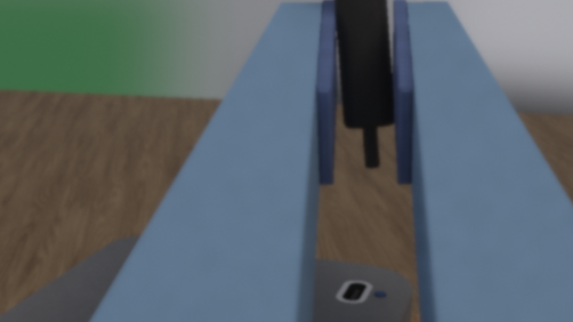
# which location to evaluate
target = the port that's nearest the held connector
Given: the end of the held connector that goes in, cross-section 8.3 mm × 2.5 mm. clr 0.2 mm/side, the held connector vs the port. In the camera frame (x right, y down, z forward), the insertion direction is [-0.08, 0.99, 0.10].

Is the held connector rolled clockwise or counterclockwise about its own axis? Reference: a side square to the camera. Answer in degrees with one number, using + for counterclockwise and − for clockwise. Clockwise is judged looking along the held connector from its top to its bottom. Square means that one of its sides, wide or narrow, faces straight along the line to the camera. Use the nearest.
0.5
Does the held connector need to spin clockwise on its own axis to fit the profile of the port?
yes
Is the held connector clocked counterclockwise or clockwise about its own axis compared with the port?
counterclockwise
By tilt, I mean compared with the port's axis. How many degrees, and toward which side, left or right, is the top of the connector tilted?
8.5 degrees, left
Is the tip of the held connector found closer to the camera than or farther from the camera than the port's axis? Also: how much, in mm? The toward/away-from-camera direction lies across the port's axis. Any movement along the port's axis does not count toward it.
closer, 0.8 mm
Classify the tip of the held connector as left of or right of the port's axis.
right
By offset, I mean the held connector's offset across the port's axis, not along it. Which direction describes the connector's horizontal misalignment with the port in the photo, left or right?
Right
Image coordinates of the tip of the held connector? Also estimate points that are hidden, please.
[372, 163]
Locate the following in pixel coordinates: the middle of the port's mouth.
[354, 291]
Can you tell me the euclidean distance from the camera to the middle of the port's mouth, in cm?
17.5 cm
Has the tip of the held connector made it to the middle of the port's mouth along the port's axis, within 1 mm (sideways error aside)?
no
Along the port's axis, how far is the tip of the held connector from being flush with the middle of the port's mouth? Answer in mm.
22.0 mm
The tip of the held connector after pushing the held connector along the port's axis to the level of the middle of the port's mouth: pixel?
[361, 294]
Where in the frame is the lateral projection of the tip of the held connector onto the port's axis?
[364, 161]
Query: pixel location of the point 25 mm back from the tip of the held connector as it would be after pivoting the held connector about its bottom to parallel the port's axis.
[384, 10]
